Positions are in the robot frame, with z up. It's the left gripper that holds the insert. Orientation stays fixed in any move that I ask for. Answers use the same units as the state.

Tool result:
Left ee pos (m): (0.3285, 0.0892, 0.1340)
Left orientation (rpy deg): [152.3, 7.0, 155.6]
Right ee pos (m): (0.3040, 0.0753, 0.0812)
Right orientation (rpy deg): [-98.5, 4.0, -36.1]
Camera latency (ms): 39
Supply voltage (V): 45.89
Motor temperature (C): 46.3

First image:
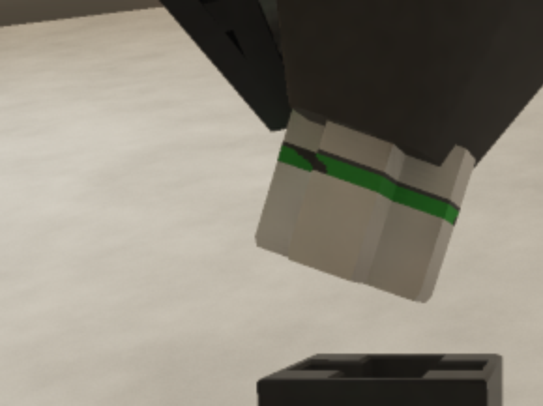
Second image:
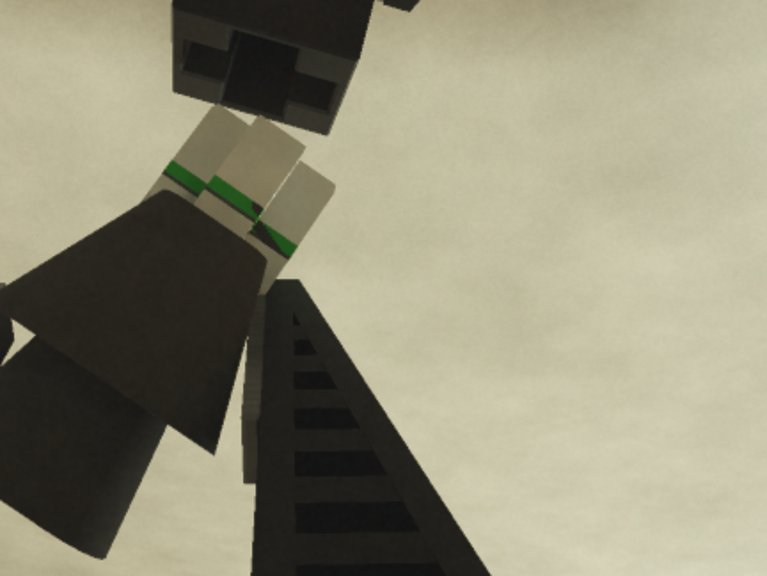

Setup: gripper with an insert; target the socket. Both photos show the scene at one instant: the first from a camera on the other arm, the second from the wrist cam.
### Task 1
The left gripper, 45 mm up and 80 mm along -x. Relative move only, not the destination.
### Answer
(-0.0800, 0.0000, 0.0450)
